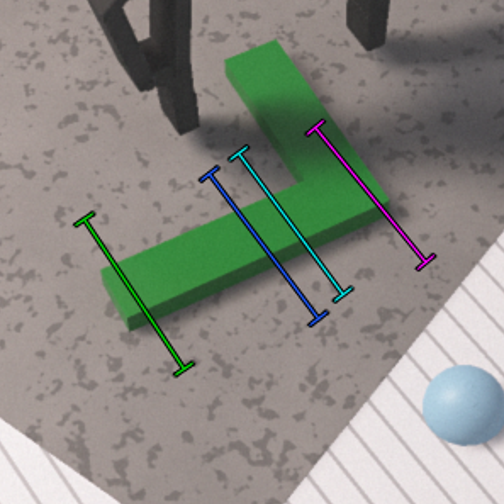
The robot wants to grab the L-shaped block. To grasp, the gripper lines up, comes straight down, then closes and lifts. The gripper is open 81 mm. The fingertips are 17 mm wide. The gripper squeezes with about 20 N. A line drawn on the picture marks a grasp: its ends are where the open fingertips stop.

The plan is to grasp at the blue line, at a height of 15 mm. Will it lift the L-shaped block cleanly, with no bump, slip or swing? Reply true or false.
false
